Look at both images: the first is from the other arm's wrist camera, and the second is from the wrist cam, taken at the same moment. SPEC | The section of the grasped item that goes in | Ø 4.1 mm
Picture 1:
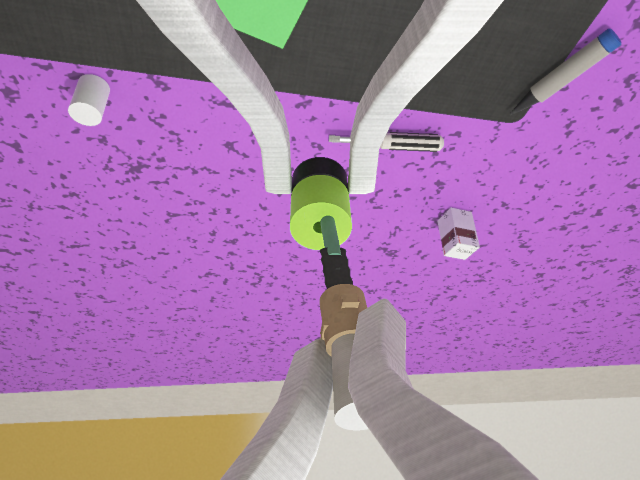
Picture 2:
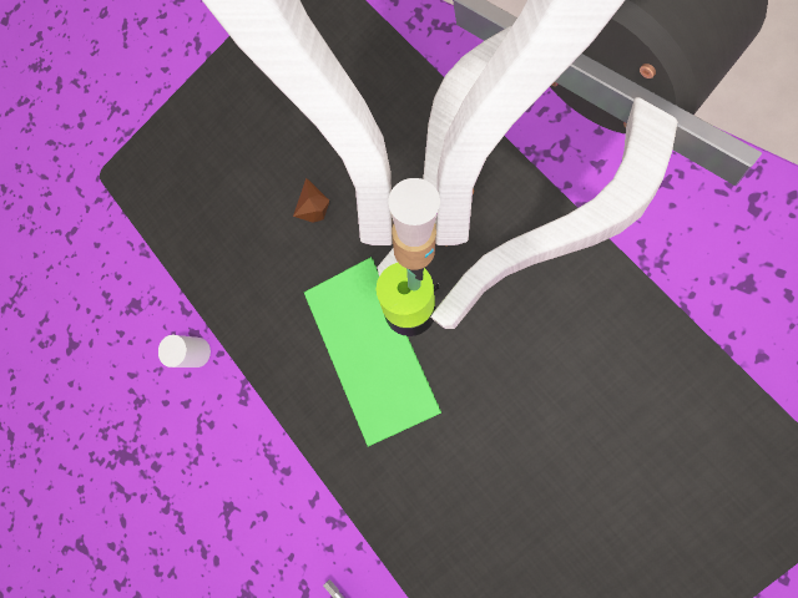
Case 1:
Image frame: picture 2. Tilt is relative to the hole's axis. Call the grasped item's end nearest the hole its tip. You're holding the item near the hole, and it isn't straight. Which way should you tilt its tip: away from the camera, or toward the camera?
toward
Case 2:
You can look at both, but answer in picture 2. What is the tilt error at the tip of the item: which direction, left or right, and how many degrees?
Left, 3°
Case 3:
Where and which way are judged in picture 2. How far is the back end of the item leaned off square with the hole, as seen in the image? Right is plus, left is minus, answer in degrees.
3°
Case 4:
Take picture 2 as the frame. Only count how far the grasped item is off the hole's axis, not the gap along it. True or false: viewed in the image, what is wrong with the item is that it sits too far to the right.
True
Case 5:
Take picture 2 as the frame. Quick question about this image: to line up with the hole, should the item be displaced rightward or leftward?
It should be displaced leftward.
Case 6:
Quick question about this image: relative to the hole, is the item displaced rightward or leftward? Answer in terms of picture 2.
It's displaced rightward.
